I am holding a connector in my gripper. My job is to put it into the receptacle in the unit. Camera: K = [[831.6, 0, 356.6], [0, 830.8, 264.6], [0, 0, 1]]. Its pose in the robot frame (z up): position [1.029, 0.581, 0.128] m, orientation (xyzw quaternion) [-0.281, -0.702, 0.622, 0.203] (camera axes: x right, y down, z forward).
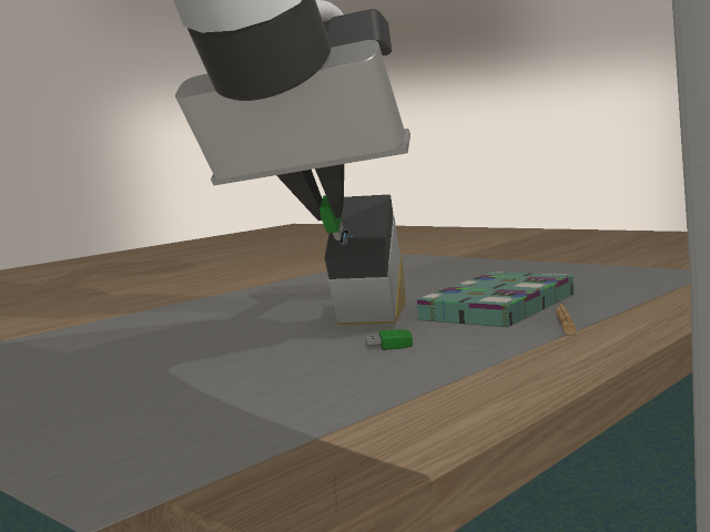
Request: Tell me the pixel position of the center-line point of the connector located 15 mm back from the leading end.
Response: [332, 217]
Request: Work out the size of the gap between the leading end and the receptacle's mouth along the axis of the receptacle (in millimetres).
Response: 2 mm
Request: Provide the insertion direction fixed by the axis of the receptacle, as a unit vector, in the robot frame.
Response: [-0.42, -0.36, -0.84]
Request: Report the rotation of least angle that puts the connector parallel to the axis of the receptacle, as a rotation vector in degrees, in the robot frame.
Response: [-5, -5, 5]
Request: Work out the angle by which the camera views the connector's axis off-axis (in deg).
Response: 54°
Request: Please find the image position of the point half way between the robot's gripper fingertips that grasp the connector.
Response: [331, 214]
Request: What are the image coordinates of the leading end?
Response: [338, 233]
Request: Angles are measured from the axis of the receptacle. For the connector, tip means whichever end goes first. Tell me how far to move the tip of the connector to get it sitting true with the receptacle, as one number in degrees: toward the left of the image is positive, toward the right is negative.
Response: 8°
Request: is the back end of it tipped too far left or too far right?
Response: left
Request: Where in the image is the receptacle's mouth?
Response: [343, 237]
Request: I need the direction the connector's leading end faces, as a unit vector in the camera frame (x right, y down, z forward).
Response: [0.28, 0.73, 0.62]
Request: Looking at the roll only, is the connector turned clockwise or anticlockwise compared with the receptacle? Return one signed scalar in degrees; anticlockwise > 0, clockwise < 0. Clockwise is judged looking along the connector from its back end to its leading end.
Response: -2
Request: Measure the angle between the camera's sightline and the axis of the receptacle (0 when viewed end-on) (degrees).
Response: 51°
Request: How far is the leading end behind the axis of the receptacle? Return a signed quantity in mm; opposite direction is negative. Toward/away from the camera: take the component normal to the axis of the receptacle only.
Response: 2
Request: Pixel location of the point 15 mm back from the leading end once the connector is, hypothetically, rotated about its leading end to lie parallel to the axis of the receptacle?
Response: [335, 217]
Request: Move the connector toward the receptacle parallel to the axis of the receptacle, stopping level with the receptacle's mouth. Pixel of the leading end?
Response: [339, 236]
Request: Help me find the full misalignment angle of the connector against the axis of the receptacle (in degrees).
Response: 9°
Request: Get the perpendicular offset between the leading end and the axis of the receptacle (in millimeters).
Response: 3 mm
